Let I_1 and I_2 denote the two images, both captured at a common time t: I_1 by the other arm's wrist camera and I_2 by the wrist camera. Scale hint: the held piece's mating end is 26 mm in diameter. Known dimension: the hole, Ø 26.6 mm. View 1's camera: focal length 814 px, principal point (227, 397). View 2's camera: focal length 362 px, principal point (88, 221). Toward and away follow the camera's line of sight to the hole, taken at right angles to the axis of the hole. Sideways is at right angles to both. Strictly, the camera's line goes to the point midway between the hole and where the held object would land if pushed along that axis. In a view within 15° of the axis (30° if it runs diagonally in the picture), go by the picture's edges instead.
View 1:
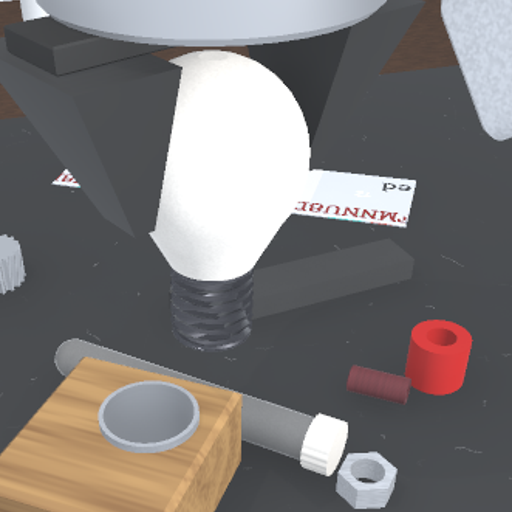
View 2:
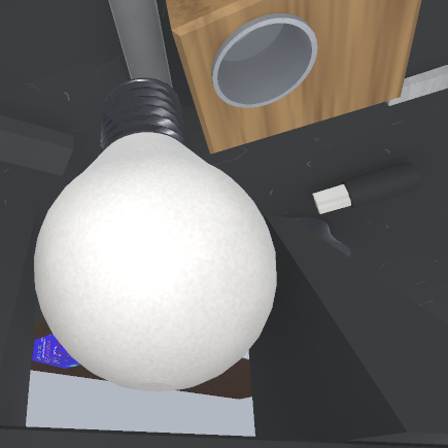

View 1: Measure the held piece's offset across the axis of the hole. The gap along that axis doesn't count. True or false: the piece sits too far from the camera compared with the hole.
True

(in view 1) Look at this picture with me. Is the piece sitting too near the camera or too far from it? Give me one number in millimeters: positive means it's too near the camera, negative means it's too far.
-32.3 mm

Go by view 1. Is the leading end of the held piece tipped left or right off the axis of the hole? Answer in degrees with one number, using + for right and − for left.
-1

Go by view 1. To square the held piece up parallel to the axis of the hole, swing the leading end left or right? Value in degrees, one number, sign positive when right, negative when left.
+1
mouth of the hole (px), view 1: (148, 412)
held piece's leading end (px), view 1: (211, 330)
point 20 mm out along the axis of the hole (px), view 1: (143, 357)
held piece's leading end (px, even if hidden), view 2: (140, 111)
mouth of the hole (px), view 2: (262, 67)
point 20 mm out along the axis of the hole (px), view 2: (280, 109)
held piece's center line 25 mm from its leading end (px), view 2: (143, 165)
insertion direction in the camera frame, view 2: [0.03, -0.81, 0.58]
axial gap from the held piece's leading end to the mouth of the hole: 5.3 mm
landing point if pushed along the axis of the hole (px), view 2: (140, 101)
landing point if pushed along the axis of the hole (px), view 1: (211, 343)
